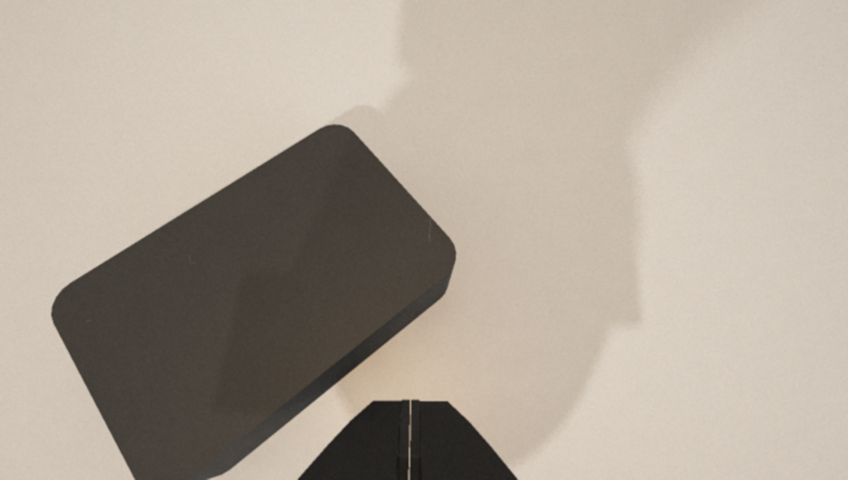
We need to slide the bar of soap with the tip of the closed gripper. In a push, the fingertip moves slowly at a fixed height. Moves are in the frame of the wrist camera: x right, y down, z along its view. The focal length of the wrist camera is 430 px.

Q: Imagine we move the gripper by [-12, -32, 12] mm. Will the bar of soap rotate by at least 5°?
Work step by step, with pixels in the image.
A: The push goes from [410, 409] to [369, 281].
In the image, it goes mostly up.
The center of mass is at [276, 291]. Projected to the push's height, it's at [281, 296].
The push's line passes right of the center of mass.
Pushing up, right of the center of mass, turns it counterclockwise.
Answer: Yes.

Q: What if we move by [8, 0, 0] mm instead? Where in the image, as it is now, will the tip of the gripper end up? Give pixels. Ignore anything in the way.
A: [441, 409]

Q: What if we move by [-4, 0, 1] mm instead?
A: [393, 408]
